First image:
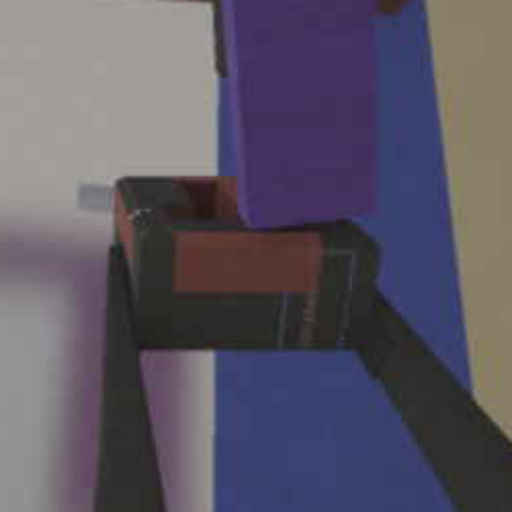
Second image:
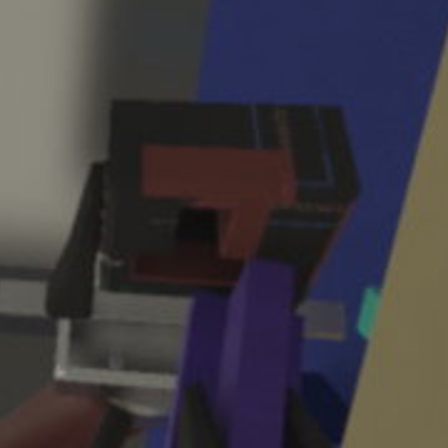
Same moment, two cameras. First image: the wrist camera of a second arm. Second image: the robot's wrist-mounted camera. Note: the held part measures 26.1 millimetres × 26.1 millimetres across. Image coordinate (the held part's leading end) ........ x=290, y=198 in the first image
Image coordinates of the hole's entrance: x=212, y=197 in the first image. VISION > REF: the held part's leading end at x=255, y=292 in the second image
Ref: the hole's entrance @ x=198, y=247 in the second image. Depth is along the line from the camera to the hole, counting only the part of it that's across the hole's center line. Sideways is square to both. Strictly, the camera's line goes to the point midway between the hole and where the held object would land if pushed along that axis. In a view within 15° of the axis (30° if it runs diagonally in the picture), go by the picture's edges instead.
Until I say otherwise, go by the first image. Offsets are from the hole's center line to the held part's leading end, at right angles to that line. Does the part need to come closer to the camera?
No.

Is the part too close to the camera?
Yes.

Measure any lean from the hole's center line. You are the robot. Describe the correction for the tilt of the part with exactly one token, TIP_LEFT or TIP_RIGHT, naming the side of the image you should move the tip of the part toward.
TIP_LEFT

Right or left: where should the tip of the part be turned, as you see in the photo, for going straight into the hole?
left

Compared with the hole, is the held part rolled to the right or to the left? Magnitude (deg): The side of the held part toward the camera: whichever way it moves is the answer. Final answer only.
left, 4°

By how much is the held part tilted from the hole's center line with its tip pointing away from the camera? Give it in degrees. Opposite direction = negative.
4
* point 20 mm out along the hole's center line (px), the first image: x=218, y=121
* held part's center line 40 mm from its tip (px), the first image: x=281, y=27
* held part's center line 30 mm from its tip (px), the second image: x=242, y=406
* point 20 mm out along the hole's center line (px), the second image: x=202, y=321
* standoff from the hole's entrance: 3.9 mm
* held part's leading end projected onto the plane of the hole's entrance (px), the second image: x=253, y=279
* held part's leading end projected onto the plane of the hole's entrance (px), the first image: x=288, y=214
